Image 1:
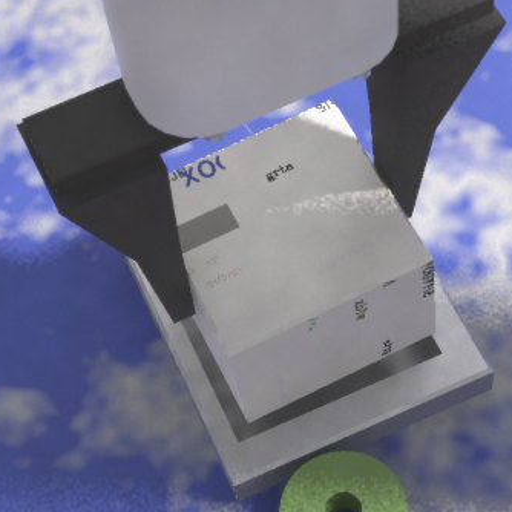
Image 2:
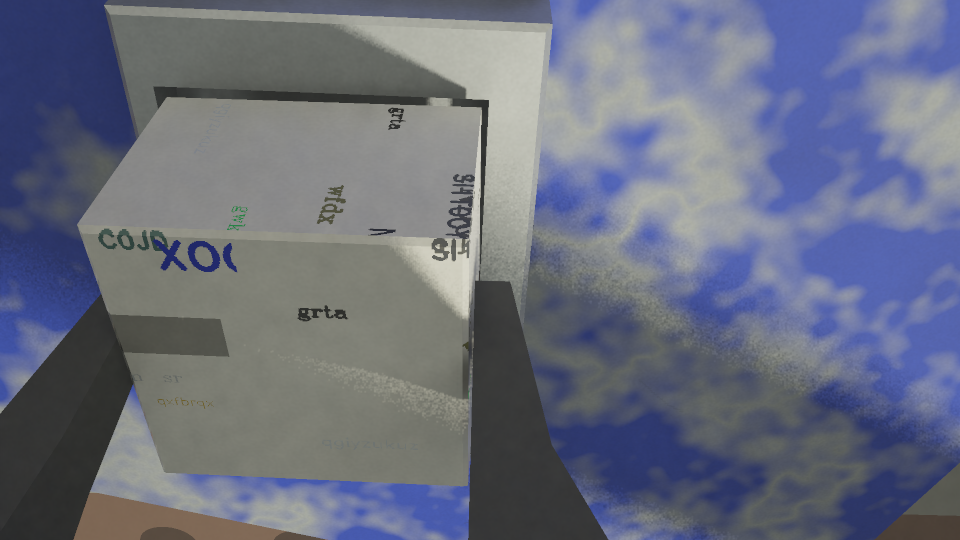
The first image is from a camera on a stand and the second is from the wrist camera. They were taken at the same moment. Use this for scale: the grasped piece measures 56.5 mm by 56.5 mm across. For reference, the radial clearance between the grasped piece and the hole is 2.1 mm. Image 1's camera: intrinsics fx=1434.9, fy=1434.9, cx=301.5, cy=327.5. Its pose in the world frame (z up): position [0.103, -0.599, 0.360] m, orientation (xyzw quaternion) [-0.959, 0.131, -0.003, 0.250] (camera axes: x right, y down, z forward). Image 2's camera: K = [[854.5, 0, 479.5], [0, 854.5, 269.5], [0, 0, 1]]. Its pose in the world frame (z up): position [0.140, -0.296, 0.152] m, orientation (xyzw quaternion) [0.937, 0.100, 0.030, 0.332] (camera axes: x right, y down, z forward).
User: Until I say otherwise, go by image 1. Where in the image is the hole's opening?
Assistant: [295, 309]
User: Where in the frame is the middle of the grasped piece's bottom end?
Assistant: [297, 298]
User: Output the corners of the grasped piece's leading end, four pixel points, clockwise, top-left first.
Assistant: [169, 265], [340, 185], [431, 332], [250, 420]
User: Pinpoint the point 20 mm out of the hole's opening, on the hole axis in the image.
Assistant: [290, 272]
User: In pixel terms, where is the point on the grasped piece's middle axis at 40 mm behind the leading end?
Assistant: [282, 222]
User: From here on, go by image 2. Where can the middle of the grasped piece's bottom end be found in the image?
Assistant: [338, 227]
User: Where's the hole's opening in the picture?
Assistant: [333, 228]
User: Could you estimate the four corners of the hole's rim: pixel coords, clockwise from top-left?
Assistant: [153, 86], [489, 99], [476, 341], [207, 332]
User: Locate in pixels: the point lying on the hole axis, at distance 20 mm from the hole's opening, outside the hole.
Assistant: [317, 292]
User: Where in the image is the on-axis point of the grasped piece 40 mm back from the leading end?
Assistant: [296, 371]
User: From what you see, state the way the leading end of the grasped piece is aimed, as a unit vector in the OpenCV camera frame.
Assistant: [0.05, -0.63, 0.78]
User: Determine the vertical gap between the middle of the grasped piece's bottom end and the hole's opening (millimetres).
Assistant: 2 mm
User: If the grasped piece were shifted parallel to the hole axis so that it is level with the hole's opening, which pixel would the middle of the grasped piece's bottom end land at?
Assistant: [340, 221]
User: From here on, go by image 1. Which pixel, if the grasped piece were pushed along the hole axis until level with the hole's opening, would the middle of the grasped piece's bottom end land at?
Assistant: [297, 302]
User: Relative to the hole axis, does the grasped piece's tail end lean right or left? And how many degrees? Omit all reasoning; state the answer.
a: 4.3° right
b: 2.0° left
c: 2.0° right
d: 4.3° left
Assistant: b
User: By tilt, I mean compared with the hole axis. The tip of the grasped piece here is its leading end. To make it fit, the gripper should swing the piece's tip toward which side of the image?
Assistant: Left
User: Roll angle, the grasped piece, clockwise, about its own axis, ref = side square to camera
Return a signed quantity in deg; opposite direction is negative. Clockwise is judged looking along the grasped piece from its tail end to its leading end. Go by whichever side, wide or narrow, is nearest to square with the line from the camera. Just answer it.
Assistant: -16.2
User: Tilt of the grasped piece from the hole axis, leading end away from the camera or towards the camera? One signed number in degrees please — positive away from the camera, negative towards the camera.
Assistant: 0.7
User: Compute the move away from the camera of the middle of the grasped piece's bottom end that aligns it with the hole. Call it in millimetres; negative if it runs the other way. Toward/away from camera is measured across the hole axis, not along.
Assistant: -2
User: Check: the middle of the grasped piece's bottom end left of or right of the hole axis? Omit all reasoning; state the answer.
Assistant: Right
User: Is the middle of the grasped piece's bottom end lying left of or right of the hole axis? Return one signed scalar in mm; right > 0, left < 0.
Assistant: 1
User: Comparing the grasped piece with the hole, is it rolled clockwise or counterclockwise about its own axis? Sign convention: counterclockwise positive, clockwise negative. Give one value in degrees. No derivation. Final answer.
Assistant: 1.6
